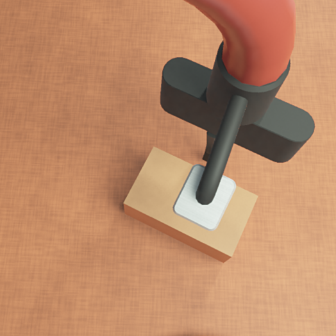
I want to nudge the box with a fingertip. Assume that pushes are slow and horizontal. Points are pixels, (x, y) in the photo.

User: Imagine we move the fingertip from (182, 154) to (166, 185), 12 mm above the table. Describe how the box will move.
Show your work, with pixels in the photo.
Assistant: In the photo, it goes mostly down.
The center of mass is at (188, 205).
The push's line passes left of the center of mass.
Pushing down, left of the center of mass, turns it counterclockwise.
Answer: It slides, and turns counterclockwise by about 20° (seen from above).
